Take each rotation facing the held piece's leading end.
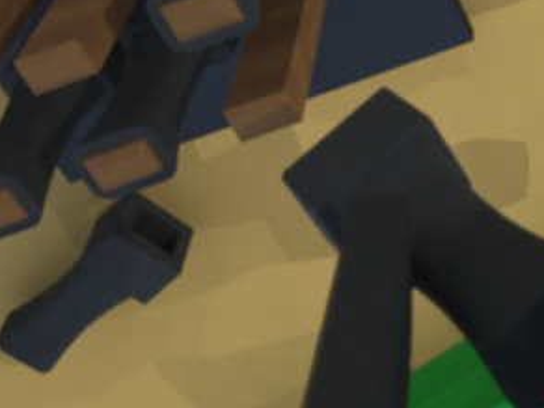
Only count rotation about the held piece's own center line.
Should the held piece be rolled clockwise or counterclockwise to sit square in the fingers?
Counterclockwise
